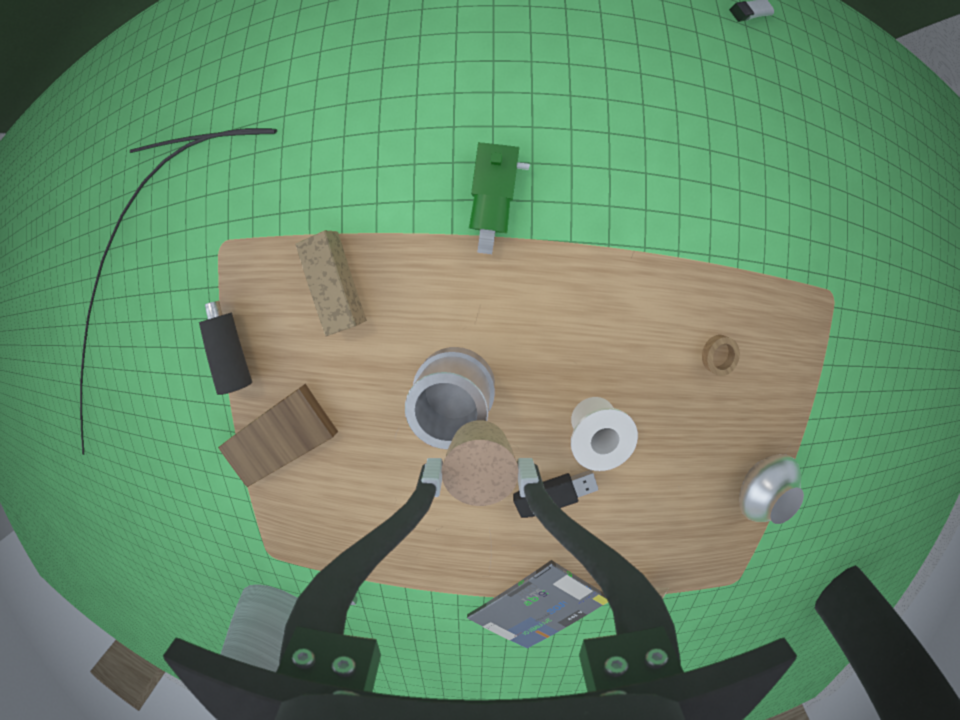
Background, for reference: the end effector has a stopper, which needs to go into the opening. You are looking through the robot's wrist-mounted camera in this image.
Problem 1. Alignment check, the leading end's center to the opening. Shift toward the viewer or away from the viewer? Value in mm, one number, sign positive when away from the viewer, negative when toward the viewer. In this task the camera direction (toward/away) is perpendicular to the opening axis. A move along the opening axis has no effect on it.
-9
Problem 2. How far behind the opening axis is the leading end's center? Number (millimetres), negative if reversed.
+9
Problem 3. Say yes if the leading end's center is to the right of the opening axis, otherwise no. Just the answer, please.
yes
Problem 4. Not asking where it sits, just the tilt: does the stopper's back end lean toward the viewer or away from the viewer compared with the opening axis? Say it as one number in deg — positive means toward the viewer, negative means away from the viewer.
+3
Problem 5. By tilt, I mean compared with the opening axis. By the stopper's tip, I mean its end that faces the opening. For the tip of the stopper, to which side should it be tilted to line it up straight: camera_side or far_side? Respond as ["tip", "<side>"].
["tip", "camera_side"]
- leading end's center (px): [479, 445]
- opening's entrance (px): [445, 412]
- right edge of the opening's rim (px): [476, 420]
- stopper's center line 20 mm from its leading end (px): [479, 469]
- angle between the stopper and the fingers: 0°
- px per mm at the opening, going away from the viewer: 2.2
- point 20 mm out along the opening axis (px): [437, 434]
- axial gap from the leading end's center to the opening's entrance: 4 mm
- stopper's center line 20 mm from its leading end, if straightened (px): [476, 471]
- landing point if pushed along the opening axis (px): [480, 441]
